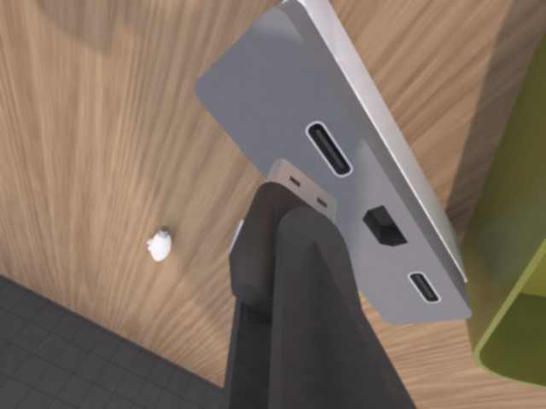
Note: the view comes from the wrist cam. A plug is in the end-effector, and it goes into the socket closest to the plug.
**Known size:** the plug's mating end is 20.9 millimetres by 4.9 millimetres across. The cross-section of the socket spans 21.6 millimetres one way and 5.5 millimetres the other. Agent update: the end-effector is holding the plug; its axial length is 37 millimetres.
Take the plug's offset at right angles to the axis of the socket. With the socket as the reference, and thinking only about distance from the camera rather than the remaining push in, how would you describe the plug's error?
Closer to the camera than the target

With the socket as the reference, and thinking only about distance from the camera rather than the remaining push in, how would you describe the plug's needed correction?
Further from the camera

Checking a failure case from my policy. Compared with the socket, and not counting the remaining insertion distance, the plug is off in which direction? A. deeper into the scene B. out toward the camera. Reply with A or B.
B

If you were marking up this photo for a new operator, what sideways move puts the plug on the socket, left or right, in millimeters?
Right, 3.8 mm

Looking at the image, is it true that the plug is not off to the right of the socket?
Yes

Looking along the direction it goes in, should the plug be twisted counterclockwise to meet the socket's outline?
No.

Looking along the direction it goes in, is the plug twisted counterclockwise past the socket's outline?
Yes.

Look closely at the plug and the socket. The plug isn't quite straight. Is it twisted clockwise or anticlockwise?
anticlockwise

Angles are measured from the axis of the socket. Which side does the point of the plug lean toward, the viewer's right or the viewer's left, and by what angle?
The viewer's left, 3.7°

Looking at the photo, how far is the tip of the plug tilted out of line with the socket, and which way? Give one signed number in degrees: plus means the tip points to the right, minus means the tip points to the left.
-3.7°
